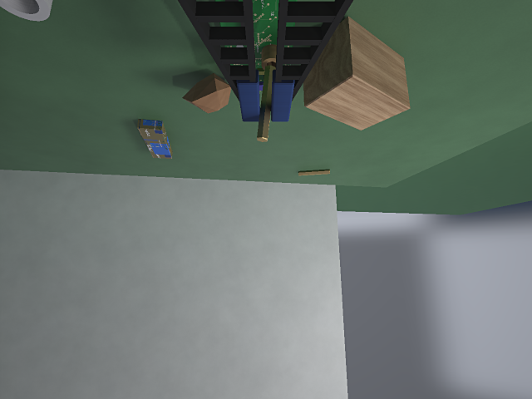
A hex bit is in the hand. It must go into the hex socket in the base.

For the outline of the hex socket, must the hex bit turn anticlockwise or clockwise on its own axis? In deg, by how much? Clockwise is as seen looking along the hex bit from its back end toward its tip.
Unclear from this view: somewhere between 12° clockwise and 18° anticlockwise. I'd look again from closer, or from another side.

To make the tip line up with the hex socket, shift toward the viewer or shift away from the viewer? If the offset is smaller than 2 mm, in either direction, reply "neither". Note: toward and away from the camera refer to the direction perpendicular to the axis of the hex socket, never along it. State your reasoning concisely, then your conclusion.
Tip at (270, 68), hex socket at (271, 65)
Gap along the axis ≈ 2.4 mm
Pushed straight in, it lands at (270, 64)
Its miss has a component of 1.1 px toward the viewer
Scale that way ≈ 1.23 px/mm
Offset = 1.1 / 1.23 = 0.9 mm
=> neither

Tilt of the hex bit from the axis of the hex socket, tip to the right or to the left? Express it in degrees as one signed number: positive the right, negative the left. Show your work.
Tip at (270, 68)
30 mm back along its center line: (264, 118)
If it were straight, that would be at (270, 117)
The difference has a component of 6.0 px to the left
At about 1.88 px/mm, that's 6.0 / 1.88 = 3.2 mm
Its back end leans asin(3.2 / 30) = 6° that way, so its tip points to the right
=> 6

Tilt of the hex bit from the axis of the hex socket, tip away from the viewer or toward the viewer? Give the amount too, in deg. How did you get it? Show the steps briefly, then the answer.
If it were straight, the hex bit would be seen about 52° from end-on
It's seen about 55° from end-on
Its back end leans 55 - 52 = 3° away from the viewer, so its tip points toward the viewer
=> toward, 3°

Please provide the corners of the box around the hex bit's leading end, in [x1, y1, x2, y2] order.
[265, 64, 275, 71]
